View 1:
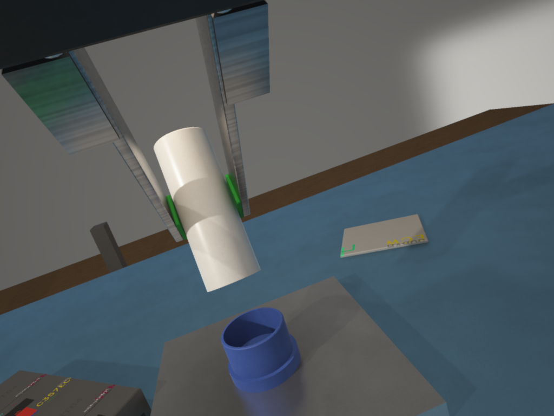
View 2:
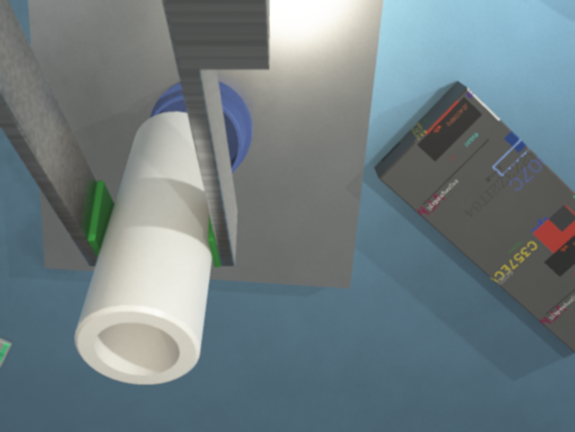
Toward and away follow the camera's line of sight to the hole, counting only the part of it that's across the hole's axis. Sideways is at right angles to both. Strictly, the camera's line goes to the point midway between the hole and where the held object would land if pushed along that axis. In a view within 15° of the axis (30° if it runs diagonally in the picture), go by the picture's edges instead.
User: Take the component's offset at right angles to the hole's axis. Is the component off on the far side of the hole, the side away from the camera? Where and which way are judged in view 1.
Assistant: No
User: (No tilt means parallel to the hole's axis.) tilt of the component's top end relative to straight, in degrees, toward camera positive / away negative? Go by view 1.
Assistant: -21°
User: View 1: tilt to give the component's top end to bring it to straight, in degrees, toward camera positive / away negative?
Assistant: +21°
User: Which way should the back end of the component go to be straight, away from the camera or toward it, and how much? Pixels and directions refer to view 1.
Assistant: Toward the camera, 21 degrees.
